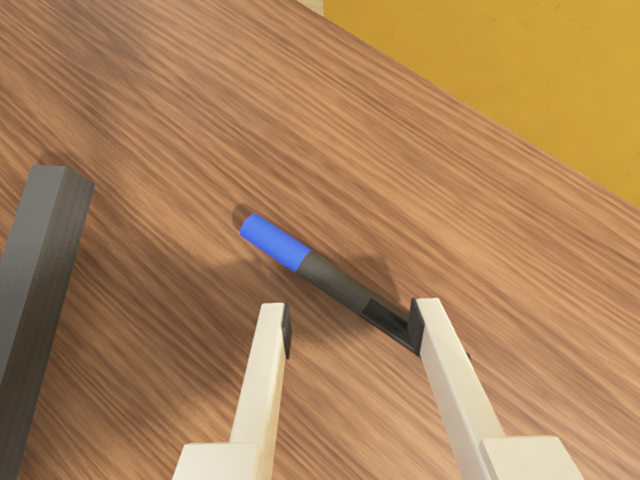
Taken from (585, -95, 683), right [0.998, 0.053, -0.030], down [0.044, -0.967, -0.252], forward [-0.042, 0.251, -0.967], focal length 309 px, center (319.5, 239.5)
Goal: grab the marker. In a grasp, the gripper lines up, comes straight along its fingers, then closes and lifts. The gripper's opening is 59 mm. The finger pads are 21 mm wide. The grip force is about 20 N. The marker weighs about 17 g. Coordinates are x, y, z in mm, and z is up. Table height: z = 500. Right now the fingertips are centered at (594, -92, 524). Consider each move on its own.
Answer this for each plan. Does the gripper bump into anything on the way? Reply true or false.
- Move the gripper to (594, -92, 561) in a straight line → false
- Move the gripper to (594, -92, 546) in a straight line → false
